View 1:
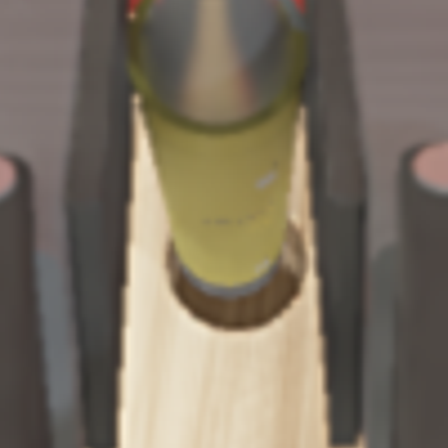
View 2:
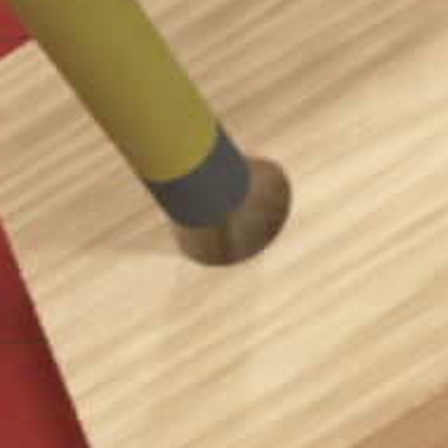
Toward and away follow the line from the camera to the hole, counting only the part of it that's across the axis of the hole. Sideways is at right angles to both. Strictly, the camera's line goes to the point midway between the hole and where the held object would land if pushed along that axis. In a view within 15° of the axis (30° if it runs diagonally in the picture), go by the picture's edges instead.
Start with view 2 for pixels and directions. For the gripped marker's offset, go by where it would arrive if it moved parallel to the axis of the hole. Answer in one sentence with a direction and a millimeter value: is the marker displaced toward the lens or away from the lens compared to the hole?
It is displaced 1 mm toward the lens.
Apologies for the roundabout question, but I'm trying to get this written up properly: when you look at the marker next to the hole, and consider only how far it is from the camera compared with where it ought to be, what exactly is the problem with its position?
It's too close to the camera
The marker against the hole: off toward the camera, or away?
toward the camera
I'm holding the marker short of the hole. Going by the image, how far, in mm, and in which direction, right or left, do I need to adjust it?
1 mm, right
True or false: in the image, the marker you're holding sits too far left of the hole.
True
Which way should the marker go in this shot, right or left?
It should go right.
